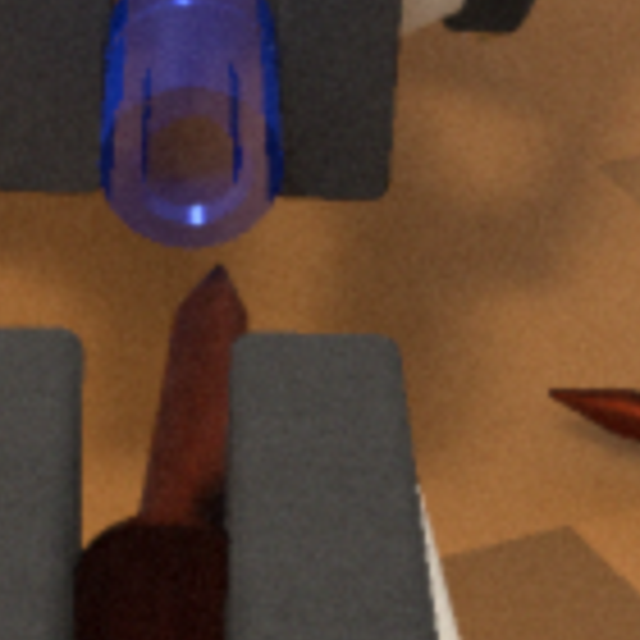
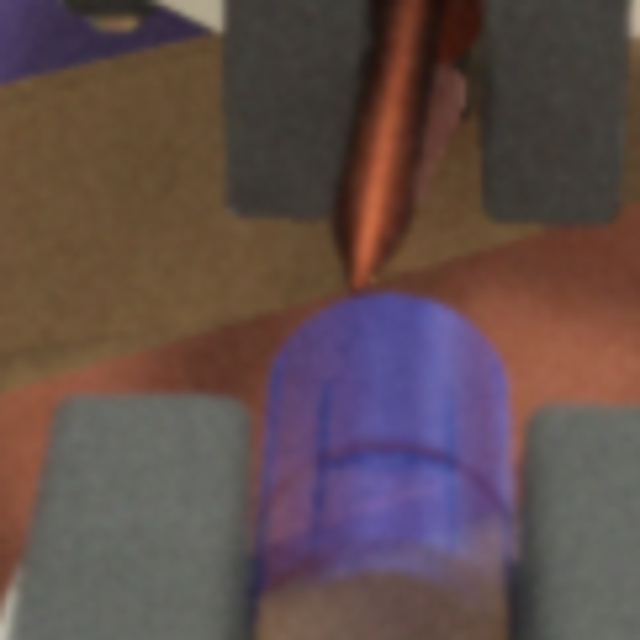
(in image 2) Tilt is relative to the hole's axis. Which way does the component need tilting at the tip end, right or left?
Right
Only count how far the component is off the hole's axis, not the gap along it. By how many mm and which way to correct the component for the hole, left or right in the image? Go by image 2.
2.1 mm right
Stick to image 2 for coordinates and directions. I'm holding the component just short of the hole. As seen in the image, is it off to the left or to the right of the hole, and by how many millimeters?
To the left, 2.1 mm
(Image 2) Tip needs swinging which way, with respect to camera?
Toward the camera.
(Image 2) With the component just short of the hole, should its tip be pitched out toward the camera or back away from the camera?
Out toward the camera
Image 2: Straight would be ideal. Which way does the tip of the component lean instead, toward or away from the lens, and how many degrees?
Away from the lens, 2.8°
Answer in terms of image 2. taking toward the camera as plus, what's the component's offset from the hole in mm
-0.7 mm
